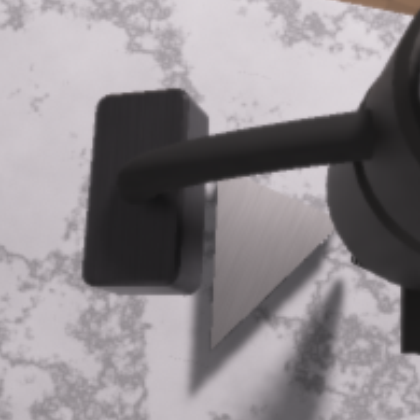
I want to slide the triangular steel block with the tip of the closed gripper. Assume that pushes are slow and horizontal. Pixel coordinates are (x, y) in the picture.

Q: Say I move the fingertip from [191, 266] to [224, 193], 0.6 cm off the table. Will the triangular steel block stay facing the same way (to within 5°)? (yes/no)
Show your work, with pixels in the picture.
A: In the picture, it goes mostly up.
The center of mass is at [256, 248].
The push's line passes left of the center of mass.
Pushing up, left of the center of mass, turns it clockwise.
Answer: no
